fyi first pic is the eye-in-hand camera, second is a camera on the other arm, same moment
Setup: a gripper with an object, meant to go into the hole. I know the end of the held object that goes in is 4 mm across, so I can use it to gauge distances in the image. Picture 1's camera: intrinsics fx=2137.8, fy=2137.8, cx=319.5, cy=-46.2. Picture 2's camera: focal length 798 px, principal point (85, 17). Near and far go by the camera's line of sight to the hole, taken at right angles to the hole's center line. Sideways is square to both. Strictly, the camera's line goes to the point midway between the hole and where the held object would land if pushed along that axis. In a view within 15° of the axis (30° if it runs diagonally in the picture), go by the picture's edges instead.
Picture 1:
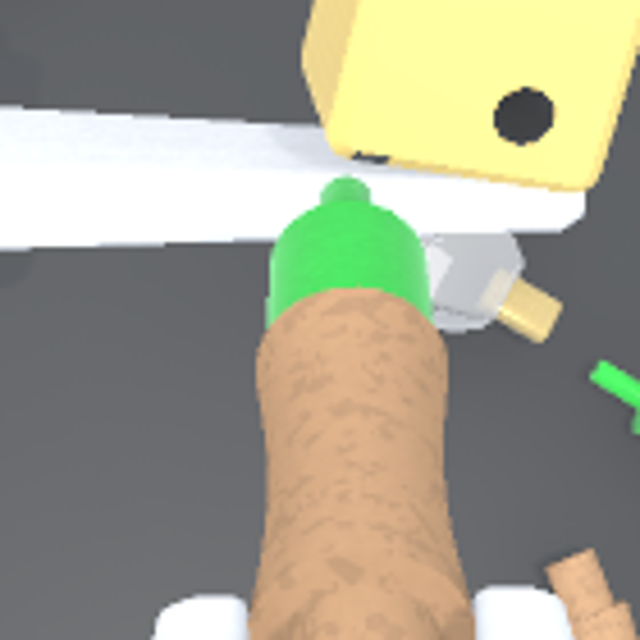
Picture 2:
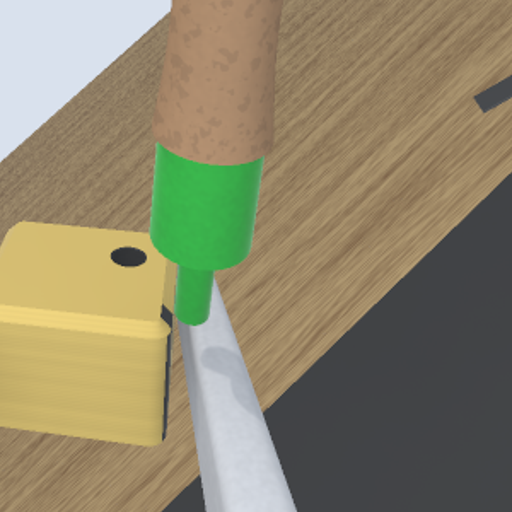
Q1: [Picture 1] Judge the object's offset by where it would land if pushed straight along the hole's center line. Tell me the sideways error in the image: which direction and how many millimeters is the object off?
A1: Left, 15 mm
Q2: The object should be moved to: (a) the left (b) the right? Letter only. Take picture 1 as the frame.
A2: b
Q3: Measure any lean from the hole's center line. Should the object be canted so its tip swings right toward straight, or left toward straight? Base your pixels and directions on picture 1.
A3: Left
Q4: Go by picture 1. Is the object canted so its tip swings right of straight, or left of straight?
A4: Right
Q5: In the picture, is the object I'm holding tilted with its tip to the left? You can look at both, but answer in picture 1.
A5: No
